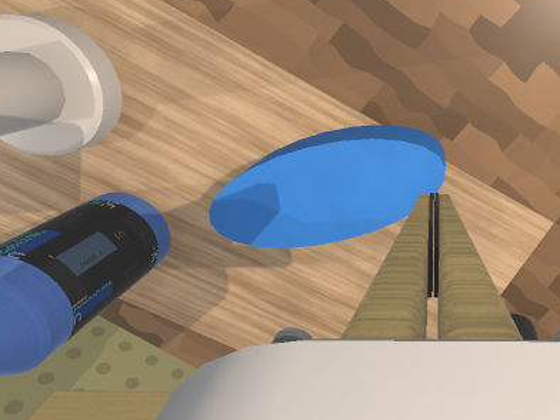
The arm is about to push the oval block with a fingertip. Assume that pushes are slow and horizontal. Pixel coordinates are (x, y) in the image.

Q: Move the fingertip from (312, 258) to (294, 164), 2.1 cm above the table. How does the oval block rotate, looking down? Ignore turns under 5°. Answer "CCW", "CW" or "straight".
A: CW

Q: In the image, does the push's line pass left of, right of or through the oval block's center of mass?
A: Left of it
